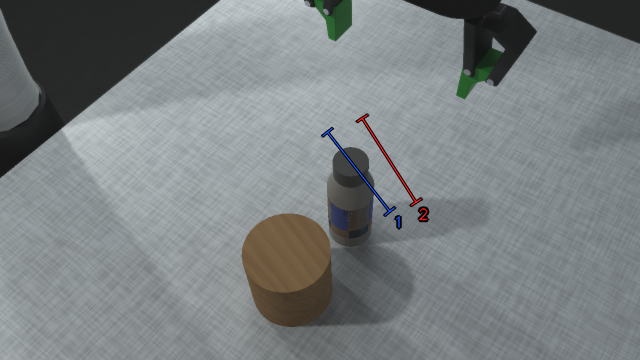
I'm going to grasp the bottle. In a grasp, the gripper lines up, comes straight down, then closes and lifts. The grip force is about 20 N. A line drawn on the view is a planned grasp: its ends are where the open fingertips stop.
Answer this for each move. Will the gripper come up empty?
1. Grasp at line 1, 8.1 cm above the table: No.
